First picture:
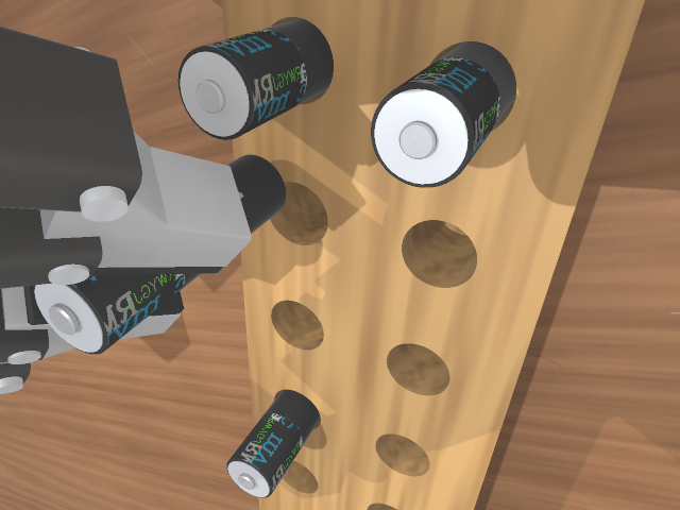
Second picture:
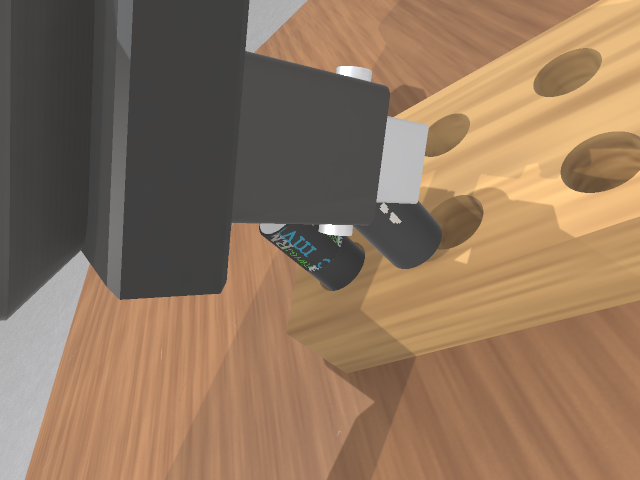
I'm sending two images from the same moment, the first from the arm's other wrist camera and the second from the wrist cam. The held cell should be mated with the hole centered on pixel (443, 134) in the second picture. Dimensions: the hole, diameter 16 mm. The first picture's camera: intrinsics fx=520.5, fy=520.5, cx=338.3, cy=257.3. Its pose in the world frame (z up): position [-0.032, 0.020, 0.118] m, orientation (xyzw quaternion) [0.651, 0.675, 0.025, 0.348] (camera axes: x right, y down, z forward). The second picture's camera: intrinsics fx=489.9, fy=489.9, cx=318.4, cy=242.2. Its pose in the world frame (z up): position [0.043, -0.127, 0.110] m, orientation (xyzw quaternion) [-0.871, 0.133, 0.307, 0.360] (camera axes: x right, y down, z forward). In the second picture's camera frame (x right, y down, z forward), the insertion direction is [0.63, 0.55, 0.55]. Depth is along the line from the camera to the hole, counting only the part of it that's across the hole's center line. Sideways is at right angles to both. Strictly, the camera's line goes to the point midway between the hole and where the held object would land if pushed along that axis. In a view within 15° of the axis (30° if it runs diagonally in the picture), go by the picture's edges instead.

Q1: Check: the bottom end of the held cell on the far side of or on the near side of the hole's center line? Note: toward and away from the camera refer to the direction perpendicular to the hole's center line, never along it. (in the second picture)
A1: Near side
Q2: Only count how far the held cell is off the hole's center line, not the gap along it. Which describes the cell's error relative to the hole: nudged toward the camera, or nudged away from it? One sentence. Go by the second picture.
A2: It's nudged toward the camera.
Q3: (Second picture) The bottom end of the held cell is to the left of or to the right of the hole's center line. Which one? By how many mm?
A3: 23 mm left
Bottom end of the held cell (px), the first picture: (258, 185)
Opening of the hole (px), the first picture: (438, 255)
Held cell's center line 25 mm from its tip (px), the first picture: (182, 238)
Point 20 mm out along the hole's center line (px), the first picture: (405, 309)
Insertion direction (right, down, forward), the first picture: [0.44, -0.49, 0.76]
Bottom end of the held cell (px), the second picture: (415, 243)
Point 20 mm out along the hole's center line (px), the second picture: (406, 84)
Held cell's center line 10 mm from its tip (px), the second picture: (392, 219)
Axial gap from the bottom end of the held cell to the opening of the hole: 5 mm
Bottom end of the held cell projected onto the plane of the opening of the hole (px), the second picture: (425, 254)
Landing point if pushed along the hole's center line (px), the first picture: (269, 177)
